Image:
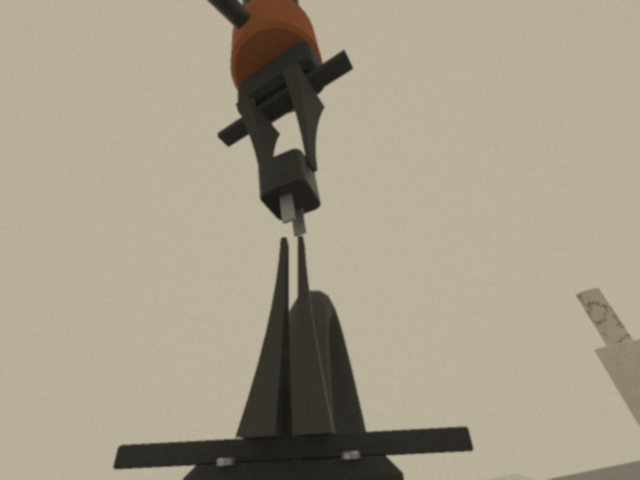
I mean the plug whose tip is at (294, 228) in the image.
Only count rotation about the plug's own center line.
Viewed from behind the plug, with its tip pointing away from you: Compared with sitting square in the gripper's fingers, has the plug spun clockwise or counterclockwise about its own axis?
counterclockwise
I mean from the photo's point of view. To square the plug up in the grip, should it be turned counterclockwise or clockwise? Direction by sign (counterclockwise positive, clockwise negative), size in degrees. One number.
8
